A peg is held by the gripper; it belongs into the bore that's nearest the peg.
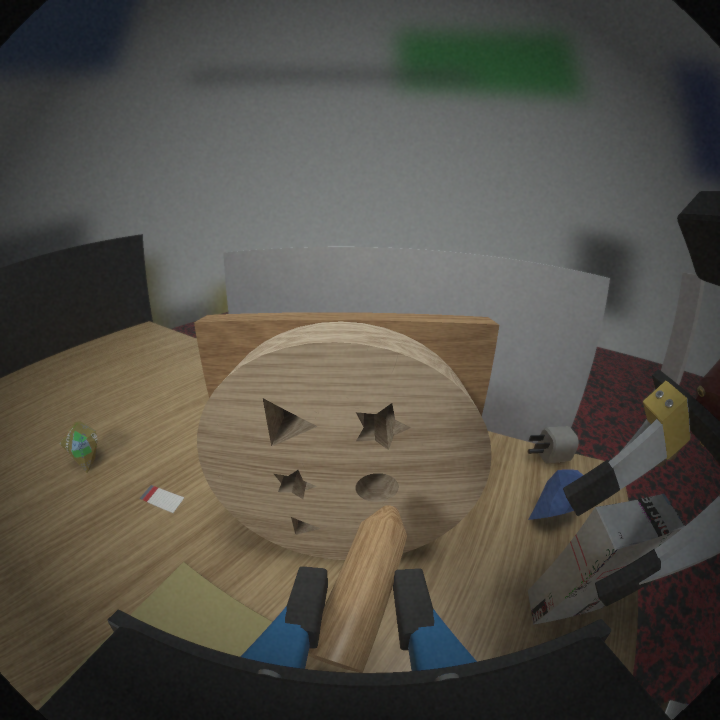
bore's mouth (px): (377, 488)
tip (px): (390, 510)
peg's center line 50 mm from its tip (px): (347, 627)
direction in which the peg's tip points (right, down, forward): [0.31, -0.40, 0.86]
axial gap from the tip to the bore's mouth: 21.6 mm
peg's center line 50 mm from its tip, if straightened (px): (397, 632)
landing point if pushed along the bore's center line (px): (387, 473)
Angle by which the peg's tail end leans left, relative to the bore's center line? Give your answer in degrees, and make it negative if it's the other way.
17
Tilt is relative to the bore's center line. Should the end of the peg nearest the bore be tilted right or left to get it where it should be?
left
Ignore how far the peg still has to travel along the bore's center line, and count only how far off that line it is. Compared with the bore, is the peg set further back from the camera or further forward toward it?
Further forward
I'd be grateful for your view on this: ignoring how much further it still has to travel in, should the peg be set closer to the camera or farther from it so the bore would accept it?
farther
